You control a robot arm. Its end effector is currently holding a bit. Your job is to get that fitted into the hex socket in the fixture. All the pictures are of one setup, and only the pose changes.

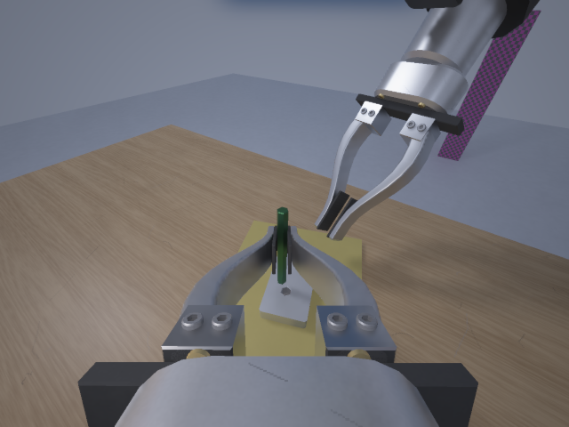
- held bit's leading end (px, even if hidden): [281, 280]
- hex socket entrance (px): [286, 291]
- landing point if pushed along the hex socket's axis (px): [281, 287]
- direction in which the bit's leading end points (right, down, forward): [-0.02, 0.78, 0.63]

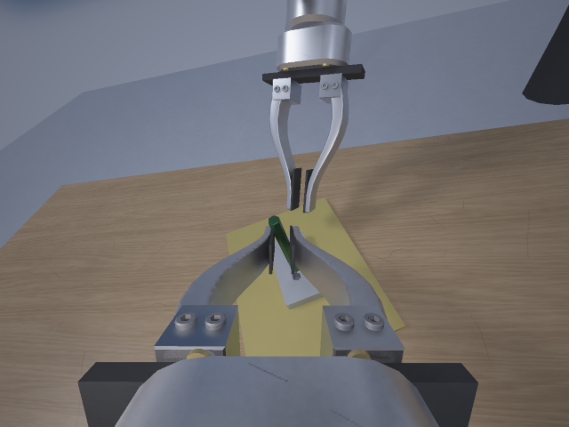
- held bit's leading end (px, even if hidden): [296, 268]
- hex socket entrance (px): [296, 275]
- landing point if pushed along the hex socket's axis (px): [298, 275]
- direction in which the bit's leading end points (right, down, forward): [0.23, 0.59, 0.78]

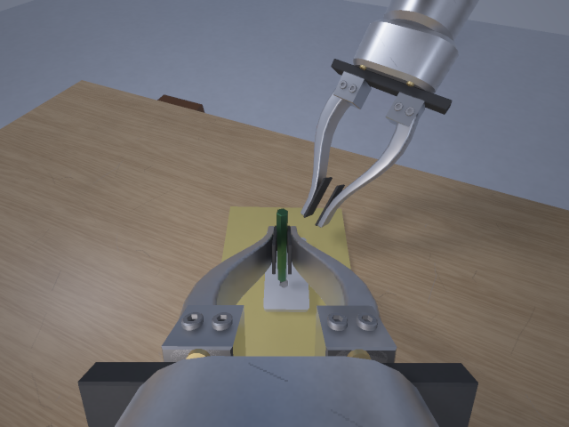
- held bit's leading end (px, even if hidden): [282, 278]
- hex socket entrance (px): [284, 282]
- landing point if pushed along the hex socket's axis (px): [281, 282]
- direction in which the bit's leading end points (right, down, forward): [-0.01, 0.75, 0.67]

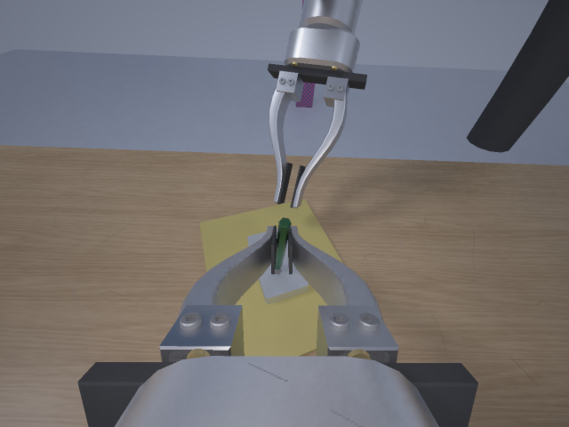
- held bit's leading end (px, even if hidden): [277, 265]
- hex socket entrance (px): [277, 270]
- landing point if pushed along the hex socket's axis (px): [277, 268]
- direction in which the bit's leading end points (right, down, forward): [-0.09, 0.54, 0.83]

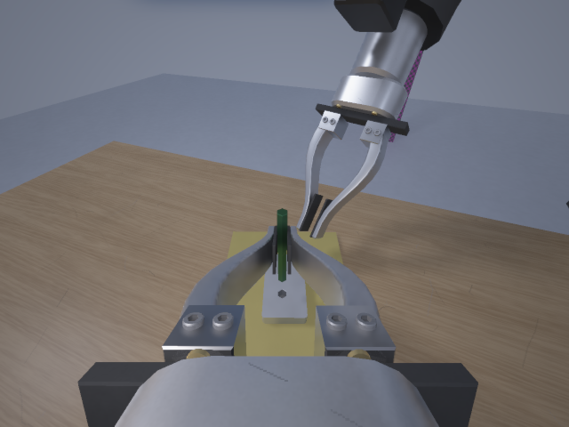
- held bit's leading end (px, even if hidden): [282, 278]
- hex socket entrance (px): [282, 293]
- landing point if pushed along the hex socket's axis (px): [282, 293]
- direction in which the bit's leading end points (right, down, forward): [-0.01, 0.75, 0.67]

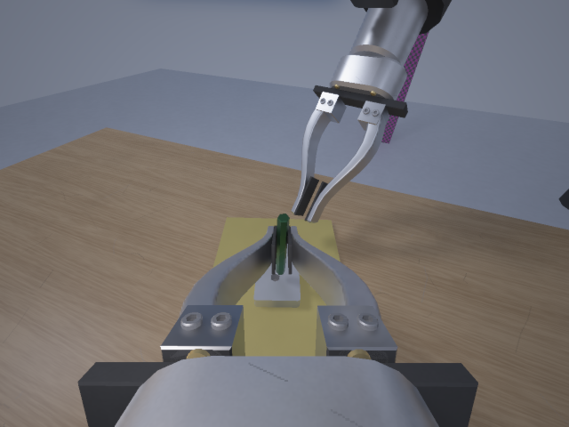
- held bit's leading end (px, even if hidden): [280, 271]
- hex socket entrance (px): [275, 277]
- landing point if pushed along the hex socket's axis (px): [280, 277]
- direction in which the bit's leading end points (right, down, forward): [-0.04, 0.64, 0.77]

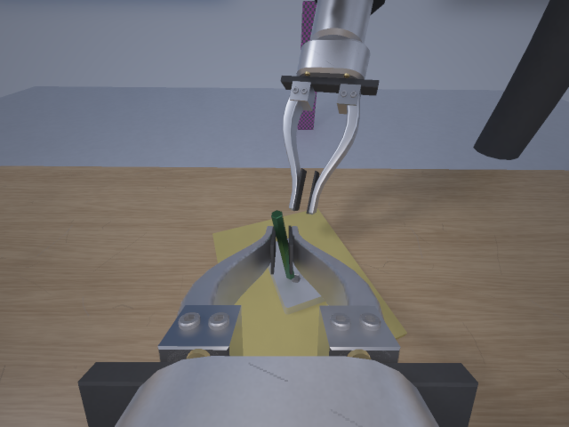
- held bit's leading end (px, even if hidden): [290, 275]
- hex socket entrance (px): [295, 278]
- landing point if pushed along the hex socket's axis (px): [290, 277]
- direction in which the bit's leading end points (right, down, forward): [0.13, 0.70, 0.70]

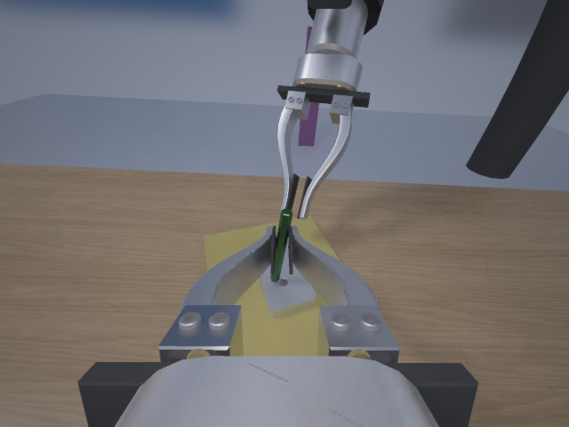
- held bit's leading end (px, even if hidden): [274, 278]
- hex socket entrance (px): [283, 282]
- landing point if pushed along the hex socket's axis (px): [274, 281]
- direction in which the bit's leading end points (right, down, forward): [-0.13, 0.75, 0.65]
